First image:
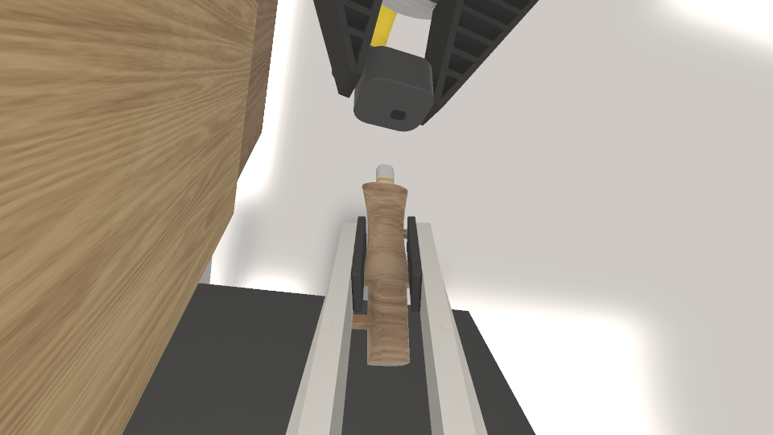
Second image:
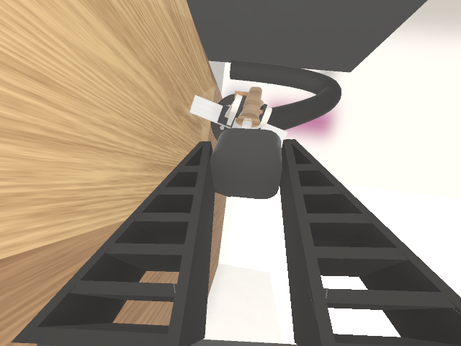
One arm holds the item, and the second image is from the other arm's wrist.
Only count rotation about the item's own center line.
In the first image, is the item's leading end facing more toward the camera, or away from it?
away

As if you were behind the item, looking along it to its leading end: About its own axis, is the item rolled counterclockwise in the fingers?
no
